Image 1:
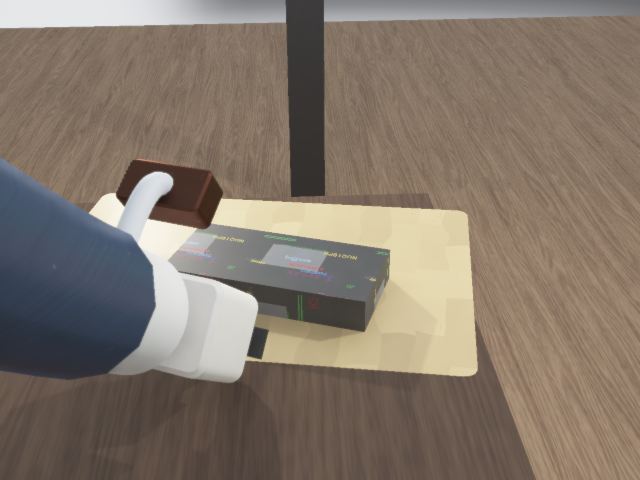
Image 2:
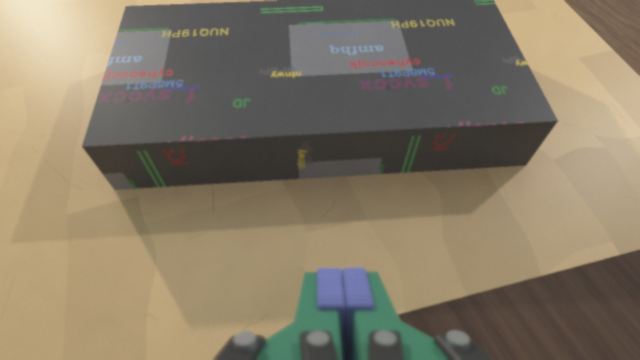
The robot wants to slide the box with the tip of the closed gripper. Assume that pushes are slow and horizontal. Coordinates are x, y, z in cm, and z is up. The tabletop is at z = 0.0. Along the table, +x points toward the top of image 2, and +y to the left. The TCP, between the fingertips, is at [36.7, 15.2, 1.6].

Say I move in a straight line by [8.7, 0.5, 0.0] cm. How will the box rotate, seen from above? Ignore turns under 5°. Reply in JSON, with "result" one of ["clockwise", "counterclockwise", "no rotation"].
{"result": "no rotation"}
